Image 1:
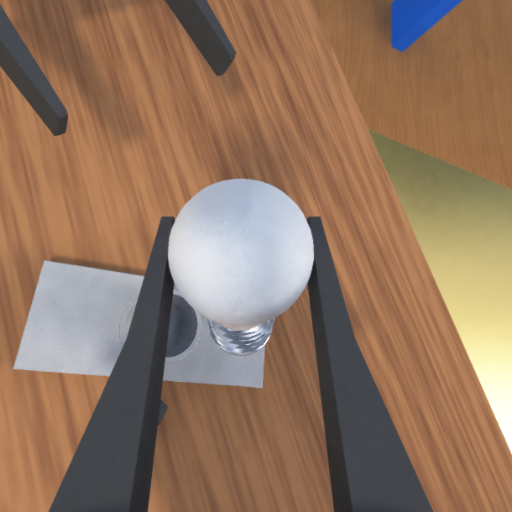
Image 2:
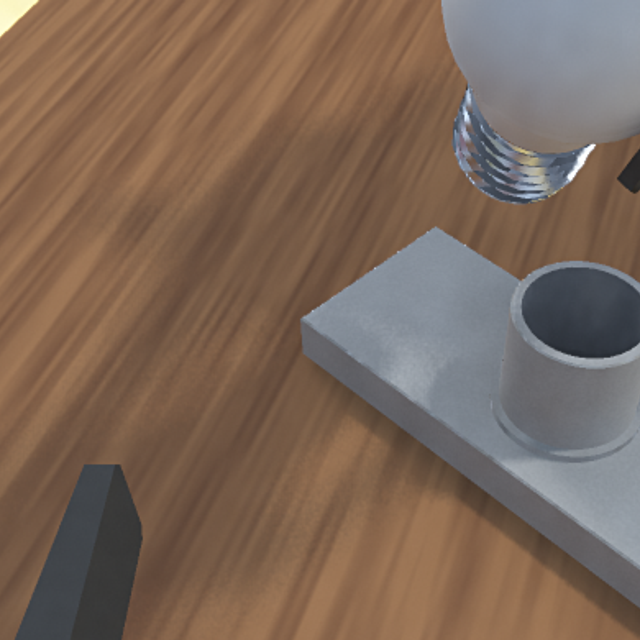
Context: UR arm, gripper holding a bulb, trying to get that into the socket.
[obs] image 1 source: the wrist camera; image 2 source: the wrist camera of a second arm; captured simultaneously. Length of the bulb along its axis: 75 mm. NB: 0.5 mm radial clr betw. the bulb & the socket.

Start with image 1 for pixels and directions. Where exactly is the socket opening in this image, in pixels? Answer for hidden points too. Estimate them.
[168, 324]
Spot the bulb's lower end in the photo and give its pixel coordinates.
[240, 324]
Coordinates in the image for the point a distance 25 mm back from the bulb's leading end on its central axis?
[240, 295]
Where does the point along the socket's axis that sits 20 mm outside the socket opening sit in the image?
[180, 322]
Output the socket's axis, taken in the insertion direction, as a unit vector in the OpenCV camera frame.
[-0.39, 0.34, 0.86]
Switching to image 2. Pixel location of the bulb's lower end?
[516, 144]
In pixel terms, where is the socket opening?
[585, 311]
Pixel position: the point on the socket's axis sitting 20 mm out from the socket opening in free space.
[601, 238]
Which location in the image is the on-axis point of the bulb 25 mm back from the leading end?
[544, 85]
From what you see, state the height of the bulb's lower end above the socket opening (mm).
31.0
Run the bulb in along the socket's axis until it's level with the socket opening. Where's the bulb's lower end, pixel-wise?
[501, 262]
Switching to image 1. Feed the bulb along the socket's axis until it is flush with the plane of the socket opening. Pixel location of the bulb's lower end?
[215, 327]
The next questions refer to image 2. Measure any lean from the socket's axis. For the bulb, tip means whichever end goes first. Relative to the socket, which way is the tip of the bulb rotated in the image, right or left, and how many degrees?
Left, 10 degrees
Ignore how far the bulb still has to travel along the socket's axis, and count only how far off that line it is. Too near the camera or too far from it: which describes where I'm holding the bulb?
Too far from it.
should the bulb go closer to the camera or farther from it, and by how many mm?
closer to the camera, 10.8 mm
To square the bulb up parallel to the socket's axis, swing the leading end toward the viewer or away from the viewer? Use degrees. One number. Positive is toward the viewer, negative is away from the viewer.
29
